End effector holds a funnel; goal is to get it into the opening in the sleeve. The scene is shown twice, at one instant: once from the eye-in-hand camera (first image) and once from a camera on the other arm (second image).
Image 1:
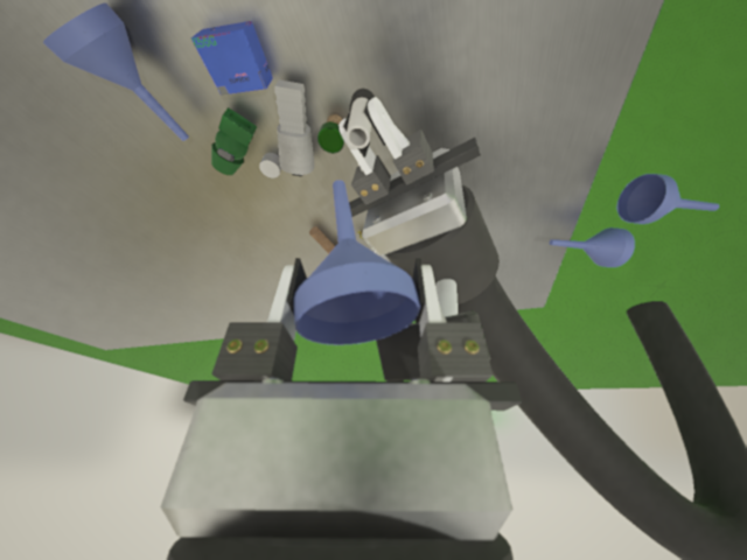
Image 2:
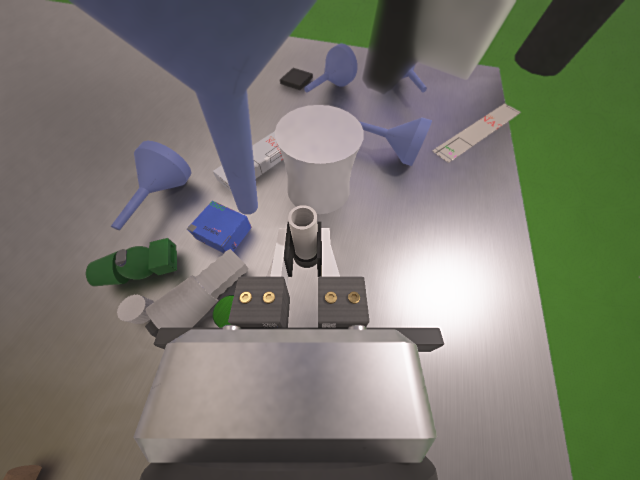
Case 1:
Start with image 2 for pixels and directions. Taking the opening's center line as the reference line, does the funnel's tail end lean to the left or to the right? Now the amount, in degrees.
7.5° right
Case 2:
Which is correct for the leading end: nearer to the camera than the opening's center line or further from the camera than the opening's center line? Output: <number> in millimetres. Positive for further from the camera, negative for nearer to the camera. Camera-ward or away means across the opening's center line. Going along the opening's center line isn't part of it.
-2.7
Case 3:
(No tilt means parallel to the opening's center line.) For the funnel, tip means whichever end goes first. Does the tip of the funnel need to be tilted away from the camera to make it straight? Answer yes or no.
no
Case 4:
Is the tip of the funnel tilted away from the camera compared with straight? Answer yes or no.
yes
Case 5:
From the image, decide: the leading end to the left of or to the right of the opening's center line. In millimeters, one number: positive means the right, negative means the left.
-17.4
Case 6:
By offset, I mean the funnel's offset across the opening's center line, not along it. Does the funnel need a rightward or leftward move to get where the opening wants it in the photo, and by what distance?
Rightward, 17.4 mm
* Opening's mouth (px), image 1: (357, 137)
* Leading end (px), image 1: (338, 185)
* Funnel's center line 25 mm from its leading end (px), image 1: (344, 220)
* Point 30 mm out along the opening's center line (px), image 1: (351, 174)
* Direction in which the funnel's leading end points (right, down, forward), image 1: [-0.16, -0.83, 0.53]
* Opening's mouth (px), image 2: (302, 217)
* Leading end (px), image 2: (247, 205)
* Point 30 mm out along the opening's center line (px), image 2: (295, 157)
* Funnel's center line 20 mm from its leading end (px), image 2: (238, 164)
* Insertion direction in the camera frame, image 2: [0.00, 0.48, 0.88]
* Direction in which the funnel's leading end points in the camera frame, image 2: [-0.18, 0.35, 0.92]
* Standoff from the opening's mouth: 17.6 mm
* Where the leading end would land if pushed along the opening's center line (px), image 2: (260, 233)
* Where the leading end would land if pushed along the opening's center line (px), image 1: (343, 164)
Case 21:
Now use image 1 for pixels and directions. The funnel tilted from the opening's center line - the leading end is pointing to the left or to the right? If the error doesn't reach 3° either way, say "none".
Left
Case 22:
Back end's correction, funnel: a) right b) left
b
